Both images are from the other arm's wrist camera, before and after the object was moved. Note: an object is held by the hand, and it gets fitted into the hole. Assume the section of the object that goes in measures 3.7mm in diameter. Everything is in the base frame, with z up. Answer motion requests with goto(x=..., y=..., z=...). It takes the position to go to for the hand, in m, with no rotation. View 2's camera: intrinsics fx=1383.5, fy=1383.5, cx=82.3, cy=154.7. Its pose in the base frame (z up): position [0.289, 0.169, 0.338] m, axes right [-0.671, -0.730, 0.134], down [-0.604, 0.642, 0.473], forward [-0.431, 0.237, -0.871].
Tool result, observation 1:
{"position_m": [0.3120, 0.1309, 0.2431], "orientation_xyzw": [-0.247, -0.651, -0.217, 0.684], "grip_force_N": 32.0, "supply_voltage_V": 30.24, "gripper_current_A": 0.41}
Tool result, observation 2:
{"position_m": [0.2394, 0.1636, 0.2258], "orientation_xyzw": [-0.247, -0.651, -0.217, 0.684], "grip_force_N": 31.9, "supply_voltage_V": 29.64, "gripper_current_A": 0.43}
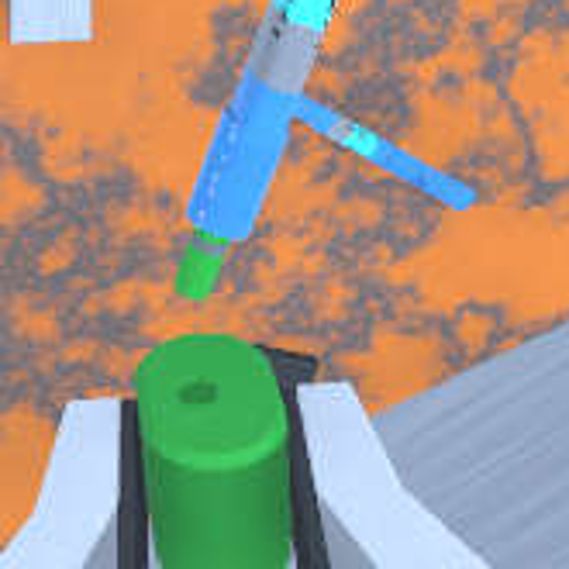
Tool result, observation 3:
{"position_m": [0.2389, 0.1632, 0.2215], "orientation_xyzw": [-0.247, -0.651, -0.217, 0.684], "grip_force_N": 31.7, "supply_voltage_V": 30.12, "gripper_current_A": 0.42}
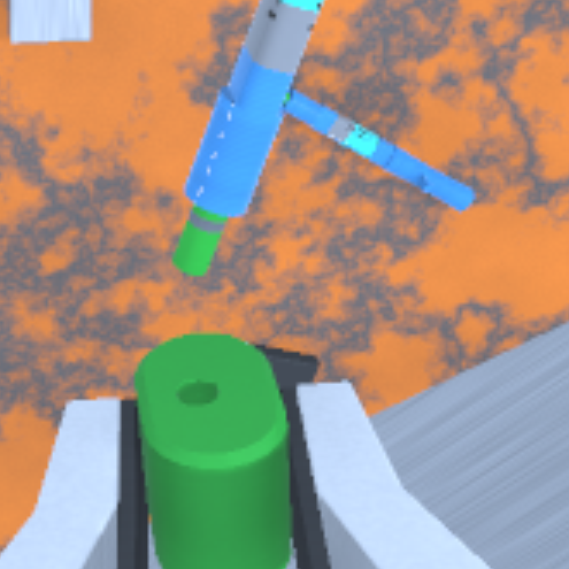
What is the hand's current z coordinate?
0.2215
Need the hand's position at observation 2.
[0.2394, 0.1636, 0.2258]
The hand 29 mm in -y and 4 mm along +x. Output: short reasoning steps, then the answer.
Now at [0.2389, 0.1632, 0.2215]
Move by [0.0040, -0.0290, 0.0000]
x: 0.2389 + 0.0040 = 0.2429
y: 0.1632 - 0.0290 = 0.1342
z: 0.2215 + 0.0000 = 0.2215
Answer: goto(x=0.2429, y=0.1342, z=0.2215)
